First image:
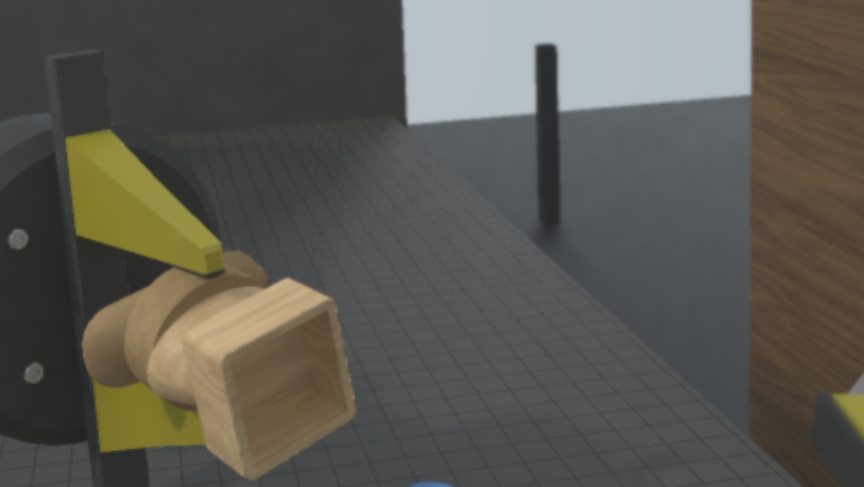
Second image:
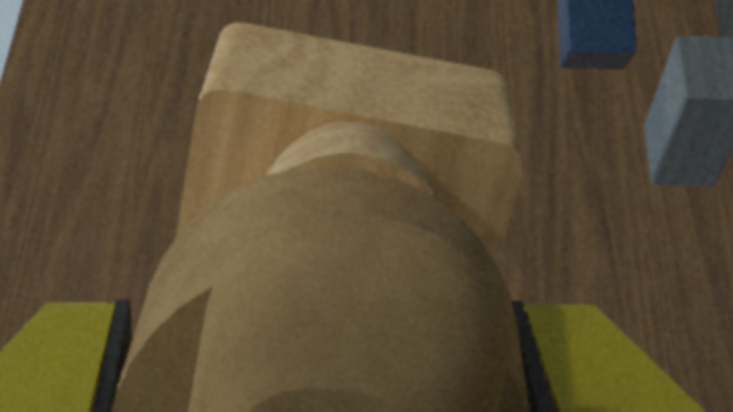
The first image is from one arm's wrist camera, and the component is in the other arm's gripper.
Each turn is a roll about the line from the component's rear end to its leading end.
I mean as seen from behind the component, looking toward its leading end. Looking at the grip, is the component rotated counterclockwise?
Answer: No
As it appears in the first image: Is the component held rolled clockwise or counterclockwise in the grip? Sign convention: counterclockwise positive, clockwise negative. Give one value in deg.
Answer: 9.8
